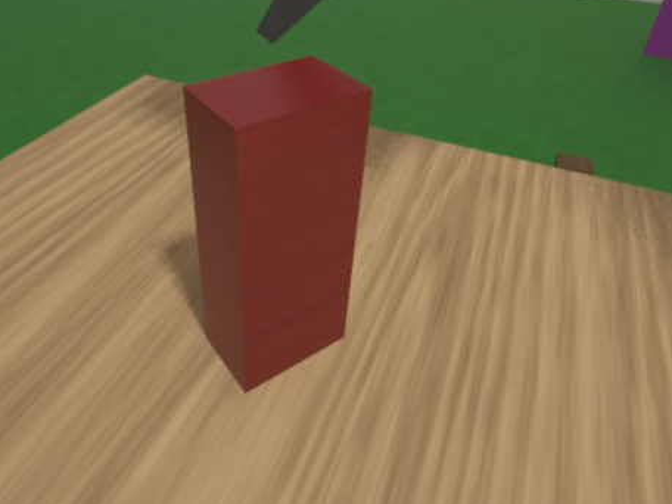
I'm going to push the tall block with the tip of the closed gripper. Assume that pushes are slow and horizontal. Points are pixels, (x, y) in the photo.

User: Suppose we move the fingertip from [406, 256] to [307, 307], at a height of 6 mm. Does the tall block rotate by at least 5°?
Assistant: No.
